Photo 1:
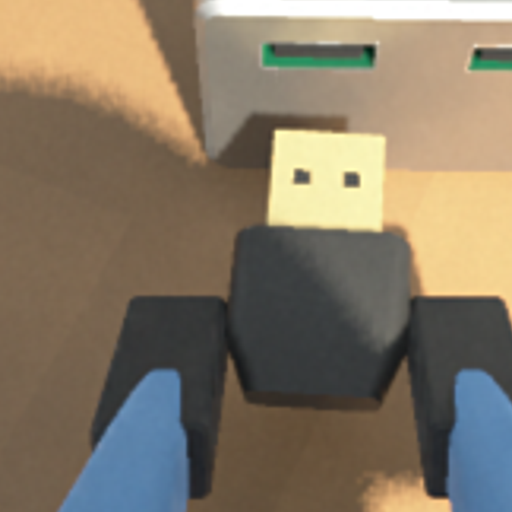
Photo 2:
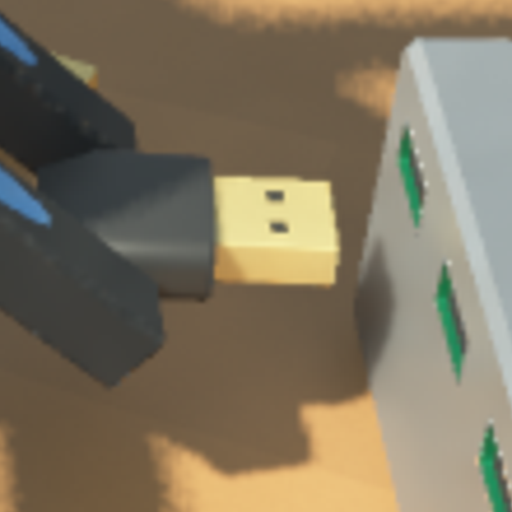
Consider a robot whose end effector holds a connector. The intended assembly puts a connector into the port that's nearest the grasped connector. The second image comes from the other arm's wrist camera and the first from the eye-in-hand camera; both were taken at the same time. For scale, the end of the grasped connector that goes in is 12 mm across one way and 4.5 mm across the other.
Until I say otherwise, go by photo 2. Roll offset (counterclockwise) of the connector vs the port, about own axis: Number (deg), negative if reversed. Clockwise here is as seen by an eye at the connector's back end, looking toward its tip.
2
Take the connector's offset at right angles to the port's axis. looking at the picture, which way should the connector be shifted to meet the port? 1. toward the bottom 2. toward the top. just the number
2
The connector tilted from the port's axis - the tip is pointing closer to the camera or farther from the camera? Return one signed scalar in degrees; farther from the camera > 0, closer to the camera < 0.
-4
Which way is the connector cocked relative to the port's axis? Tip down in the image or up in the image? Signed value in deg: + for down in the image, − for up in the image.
2
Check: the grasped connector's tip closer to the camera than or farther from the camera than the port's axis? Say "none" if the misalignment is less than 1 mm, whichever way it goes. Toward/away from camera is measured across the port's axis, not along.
farther
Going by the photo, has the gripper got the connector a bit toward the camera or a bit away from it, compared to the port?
A bit away from the camera, 2.3 mm.
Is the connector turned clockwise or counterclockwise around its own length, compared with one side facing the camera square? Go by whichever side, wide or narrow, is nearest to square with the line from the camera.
clockwise
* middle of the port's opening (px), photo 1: [319, 56]
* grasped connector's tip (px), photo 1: [329, 141]
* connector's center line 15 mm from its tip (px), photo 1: [321, 267]
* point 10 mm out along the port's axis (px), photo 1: [319, 136]
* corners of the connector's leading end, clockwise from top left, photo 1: [275, 128], [385, 134], [383, 154], [276, 148]
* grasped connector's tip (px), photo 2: [331, 233]
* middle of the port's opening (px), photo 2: [411, 175]
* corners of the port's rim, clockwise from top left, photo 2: [405, 119], [426, 192], [417, 233], [397, 160]
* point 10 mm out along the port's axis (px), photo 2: [310, 173]
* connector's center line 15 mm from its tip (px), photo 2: [180, 226]
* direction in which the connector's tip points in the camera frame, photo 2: [1.00, 0.04, 0.02]
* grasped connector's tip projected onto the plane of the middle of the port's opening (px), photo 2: [403, 234]
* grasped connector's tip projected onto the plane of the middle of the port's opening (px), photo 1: [329, 86]
